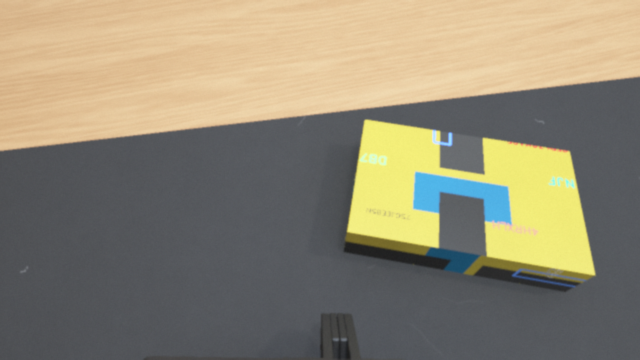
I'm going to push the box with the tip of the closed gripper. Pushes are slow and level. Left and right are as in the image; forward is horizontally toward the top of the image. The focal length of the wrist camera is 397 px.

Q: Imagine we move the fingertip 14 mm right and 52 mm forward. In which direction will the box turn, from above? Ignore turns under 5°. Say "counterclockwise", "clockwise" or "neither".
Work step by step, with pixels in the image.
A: The push goes from [335, 330] to [364, 205].
In the image, it goes mostly up.
The center of mass is at [459, 200]. Projected to the push's height, it's at [462, 195].
The push's line passes left of the center of mass.
Pushing up, left of the center of mass, turns it clockwise.
Answer: clockwise
